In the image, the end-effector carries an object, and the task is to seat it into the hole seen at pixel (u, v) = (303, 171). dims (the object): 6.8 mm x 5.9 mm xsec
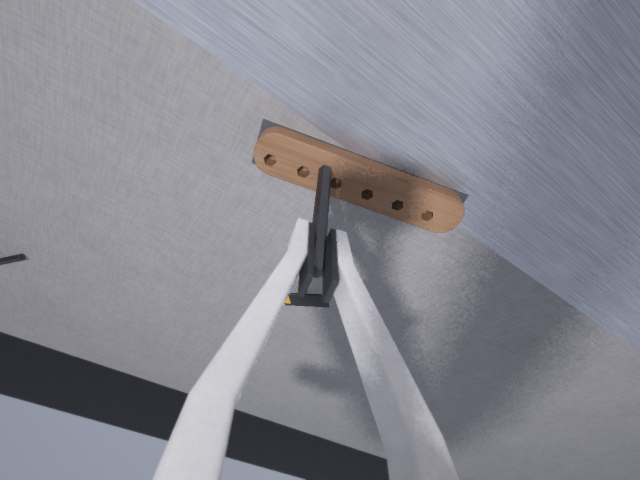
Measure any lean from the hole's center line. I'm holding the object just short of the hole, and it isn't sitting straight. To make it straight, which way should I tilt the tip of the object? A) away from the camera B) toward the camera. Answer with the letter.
A
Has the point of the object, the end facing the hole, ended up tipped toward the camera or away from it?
Toward the camera
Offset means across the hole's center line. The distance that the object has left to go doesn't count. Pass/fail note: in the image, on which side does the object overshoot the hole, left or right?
Right
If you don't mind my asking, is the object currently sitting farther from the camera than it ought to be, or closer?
closer
